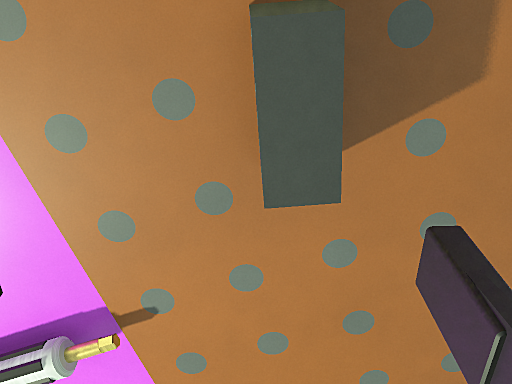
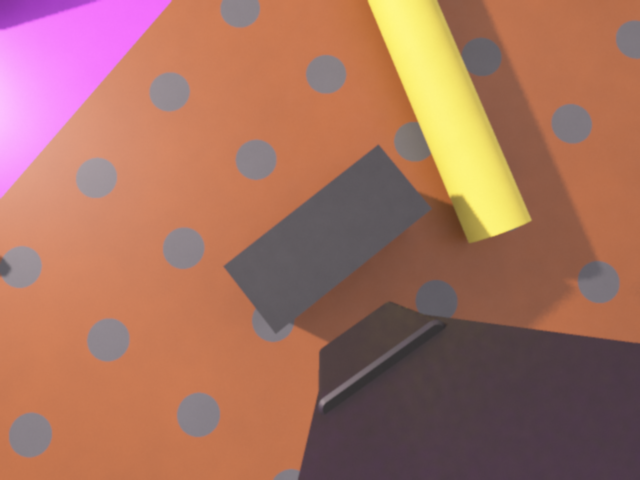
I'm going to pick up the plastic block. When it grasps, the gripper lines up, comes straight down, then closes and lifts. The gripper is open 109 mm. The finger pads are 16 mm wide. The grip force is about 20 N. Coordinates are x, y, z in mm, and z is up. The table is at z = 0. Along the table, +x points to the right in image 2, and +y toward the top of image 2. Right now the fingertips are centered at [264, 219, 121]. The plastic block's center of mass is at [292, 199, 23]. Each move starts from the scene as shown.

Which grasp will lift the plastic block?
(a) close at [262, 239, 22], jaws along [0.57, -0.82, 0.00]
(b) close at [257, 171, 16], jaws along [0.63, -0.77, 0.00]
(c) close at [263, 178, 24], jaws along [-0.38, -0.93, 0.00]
(b)

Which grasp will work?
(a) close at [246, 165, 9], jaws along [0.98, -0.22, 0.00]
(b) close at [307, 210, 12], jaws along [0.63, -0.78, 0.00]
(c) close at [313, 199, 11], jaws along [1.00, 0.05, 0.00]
(b)

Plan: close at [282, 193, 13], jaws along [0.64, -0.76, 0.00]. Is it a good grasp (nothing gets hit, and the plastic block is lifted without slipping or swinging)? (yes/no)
yes

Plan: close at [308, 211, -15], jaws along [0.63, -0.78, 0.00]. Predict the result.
A finger hits the table on the way in.

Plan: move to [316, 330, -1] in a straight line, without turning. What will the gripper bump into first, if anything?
The rod
